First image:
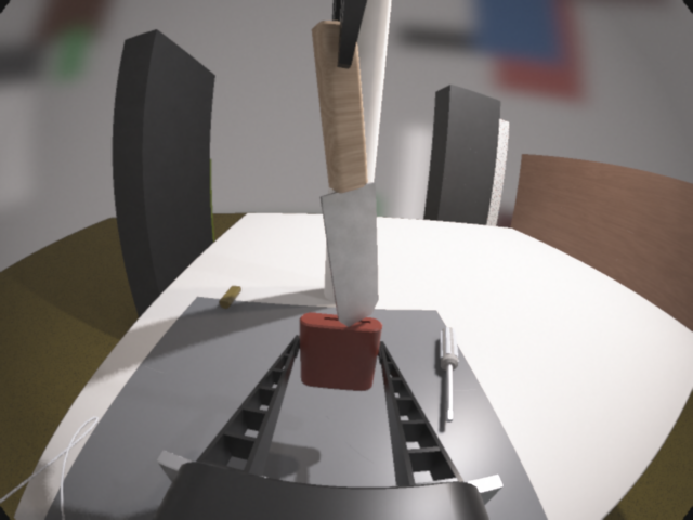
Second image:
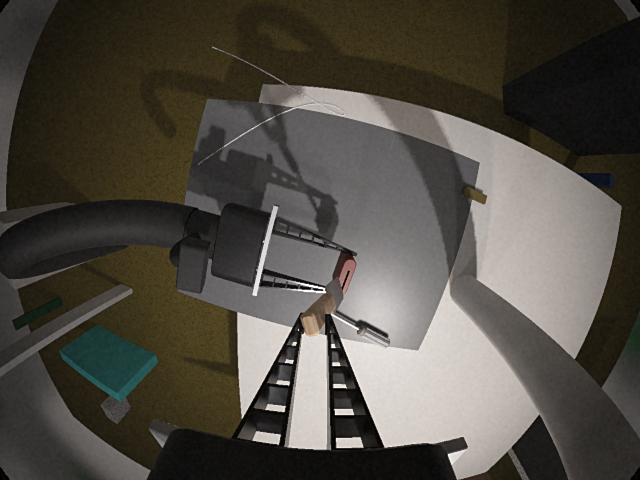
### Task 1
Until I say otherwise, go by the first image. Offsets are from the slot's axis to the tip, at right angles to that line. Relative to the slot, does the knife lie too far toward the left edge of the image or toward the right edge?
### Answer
It lies too far toward the right edge.

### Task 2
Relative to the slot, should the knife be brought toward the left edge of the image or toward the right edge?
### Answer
It should be brought toward the left edge.

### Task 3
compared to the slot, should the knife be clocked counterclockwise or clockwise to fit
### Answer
clockwise

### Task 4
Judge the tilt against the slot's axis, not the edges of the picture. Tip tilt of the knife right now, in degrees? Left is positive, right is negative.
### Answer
-8°

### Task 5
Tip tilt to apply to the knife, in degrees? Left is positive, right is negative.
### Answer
+8°

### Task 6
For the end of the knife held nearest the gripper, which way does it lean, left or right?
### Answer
left

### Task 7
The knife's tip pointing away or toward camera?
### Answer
away

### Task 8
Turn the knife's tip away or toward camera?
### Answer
toward

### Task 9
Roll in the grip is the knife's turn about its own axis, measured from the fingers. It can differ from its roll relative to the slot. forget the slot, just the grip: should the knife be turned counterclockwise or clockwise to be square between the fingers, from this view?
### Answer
clockwise

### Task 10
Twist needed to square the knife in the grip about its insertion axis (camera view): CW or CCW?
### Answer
CW

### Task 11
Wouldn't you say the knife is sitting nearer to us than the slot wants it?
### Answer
Yes
